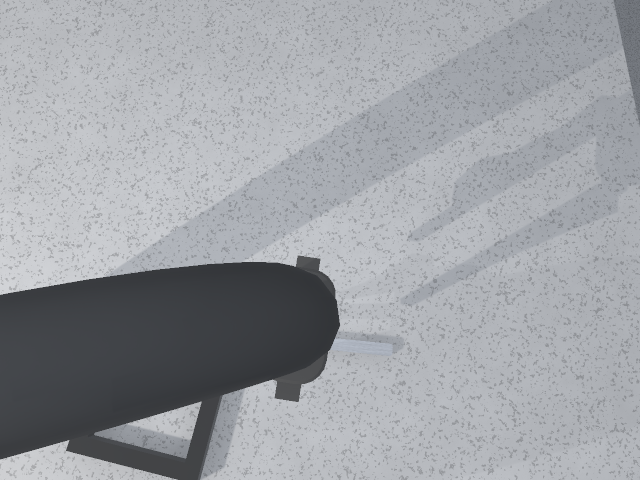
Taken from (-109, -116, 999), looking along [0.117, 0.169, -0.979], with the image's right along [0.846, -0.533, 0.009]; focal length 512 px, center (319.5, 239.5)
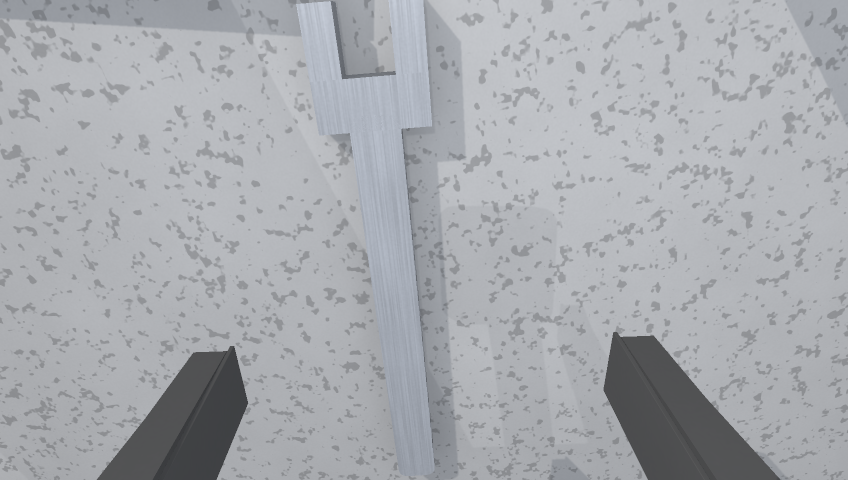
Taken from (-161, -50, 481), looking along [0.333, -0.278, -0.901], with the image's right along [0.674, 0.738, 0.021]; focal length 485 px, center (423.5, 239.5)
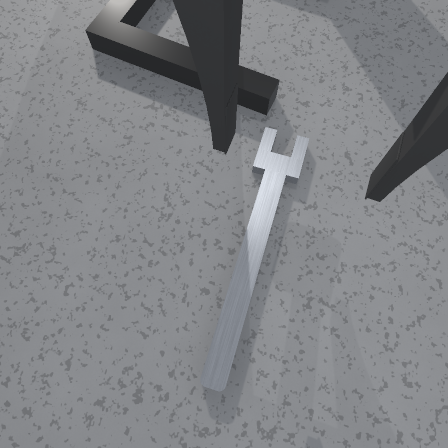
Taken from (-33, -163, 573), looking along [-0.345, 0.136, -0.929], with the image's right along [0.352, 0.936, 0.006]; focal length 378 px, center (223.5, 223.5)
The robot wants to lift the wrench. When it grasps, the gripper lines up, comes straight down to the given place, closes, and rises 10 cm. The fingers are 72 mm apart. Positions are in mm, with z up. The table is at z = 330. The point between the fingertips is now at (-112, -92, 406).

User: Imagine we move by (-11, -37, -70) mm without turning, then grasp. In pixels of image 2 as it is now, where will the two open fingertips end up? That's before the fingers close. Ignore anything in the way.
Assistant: (212, 274) and (424, 267)

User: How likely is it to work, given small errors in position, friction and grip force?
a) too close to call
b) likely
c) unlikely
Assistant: a

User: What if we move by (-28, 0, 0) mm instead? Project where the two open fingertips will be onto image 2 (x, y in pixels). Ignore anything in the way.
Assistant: (116, 285) and (521, 271)
